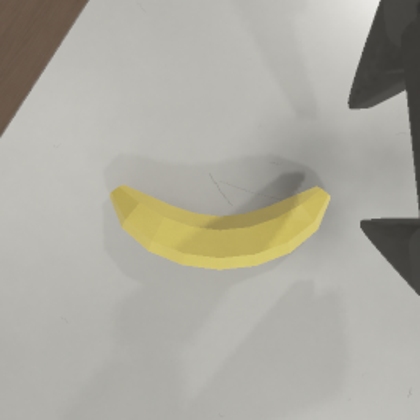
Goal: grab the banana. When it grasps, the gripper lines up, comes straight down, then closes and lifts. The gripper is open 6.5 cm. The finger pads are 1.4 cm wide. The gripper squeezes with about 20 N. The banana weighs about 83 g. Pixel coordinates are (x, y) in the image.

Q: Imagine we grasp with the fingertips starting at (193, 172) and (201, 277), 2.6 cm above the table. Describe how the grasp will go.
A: It slips out of the fingers as they lift.
